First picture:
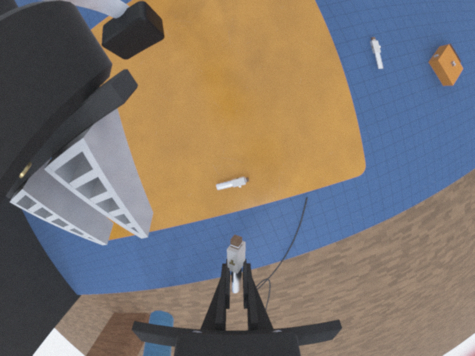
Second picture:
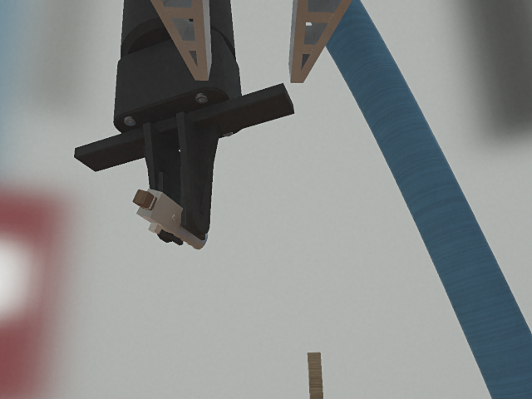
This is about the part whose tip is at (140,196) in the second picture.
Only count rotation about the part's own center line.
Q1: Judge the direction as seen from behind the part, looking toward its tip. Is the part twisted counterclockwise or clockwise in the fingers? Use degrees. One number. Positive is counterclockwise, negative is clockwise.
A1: 28

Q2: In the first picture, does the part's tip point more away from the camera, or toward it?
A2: toward
